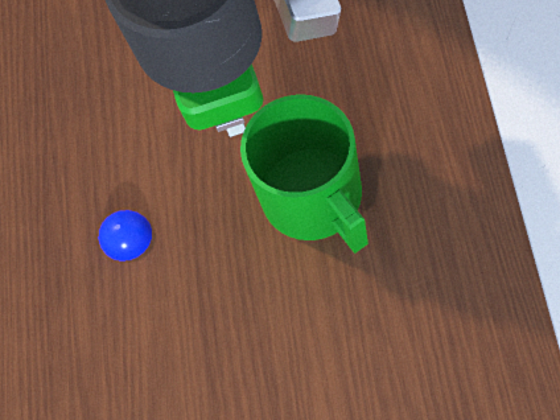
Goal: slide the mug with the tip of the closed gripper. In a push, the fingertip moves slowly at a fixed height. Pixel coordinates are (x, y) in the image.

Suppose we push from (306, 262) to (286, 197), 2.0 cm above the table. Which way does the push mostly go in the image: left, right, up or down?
up

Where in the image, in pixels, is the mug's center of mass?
(310, 179)

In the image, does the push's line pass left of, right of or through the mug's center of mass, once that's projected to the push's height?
Left of it

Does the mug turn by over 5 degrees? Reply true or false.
true
